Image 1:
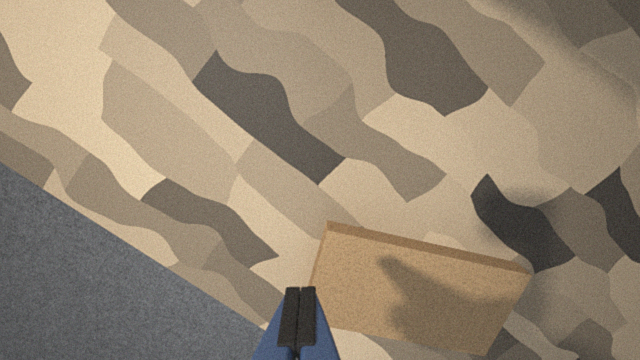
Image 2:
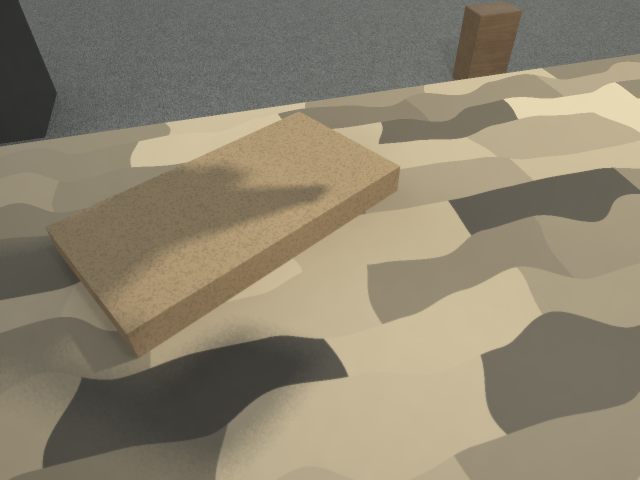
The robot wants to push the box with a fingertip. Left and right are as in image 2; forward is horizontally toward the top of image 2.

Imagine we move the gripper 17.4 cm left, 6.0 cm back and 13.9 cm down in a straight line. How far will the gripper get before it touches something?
About 19.3 cm
